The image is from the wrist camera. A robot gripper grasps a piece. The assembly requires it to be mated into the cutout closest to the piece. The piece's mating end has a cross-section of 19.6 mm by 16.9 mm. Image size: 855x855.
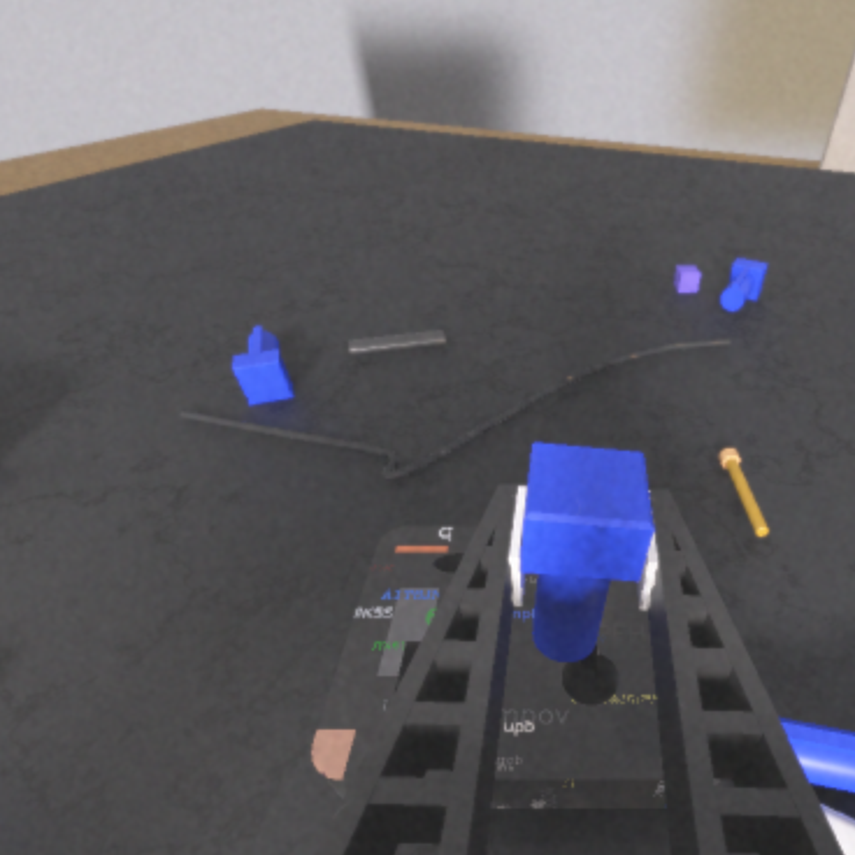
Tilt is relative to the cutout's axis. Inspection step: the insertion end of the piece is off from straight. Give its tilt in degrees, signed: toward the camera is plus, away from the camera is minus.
2°
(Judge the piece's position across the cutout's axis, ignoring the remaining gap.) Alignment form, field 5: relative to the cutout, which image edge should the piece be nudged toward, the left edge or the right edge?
Right edge
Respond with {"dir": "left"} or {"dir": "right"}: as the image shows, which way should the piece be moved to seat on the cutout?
{"dir": "right"}
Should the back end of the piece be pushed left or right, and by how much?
Left, 4°
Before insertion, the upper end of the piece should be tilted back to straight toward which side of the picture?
Left
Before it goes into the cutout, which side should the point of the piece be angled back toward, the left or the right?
It should be angled back toward the right.
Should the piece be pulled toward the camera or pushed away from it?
pushed
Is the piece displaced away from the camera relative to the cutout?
No
